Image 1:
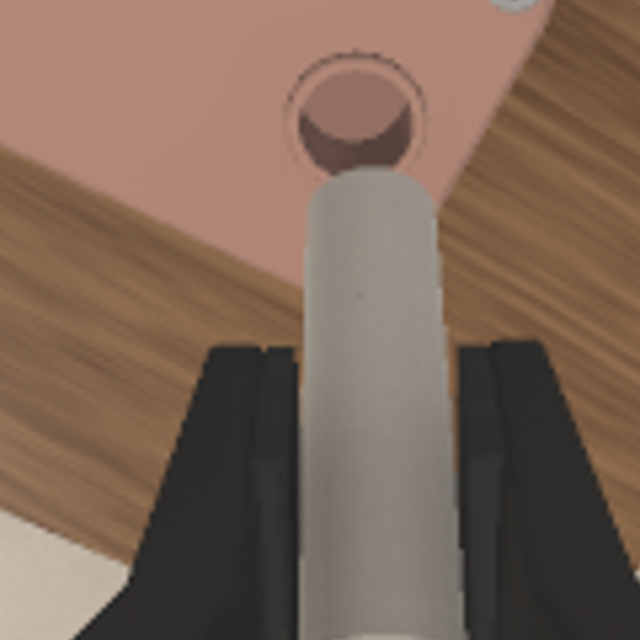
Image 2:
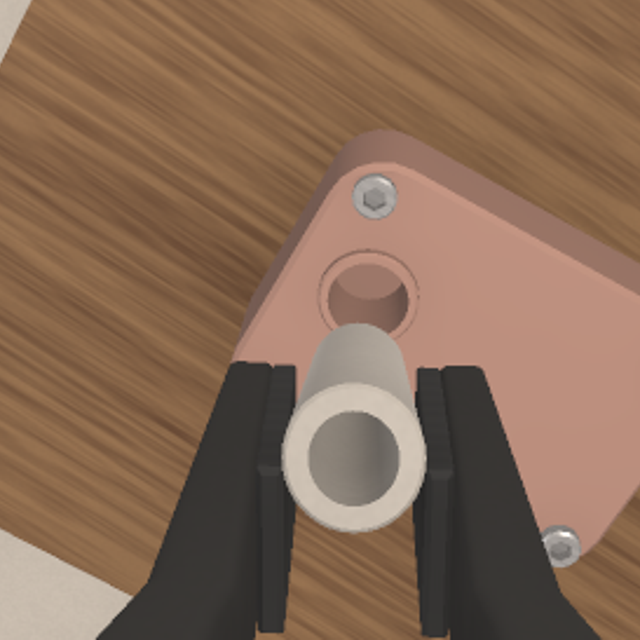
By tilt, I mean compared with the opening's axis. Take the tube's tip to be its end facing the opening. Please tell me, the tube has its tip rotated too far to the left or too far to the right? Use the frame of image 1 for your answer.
Too far to the right.

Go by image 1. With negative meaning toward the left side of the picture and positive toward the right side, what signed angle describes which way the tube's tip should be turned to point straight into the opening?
-2°

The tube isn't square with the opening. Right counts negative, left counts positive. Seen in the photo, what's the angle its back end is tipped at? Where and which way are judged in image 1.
2°

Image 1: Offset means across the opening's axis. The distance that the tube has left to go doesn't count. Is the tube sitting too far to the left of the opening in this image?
No

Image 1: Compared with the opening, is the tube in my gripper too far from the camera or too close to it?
It's too far from the camera.

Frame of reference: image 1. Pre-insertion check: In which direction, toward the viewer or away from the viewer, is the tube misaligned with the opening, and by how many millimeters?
Away from the viewer, 1.4 mm

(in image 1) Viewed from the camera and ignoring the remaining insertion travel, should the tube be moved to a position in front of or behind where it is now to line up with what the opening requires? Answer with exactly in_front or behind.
in_front

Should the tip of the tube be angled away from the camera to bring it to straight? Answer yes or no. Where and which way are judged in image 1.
yes

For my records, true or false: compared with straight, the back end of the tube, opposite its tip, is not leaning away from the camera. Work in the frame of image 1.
False

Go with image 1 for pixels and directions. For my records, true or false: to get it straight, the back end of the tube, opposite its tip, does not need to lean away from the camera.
True
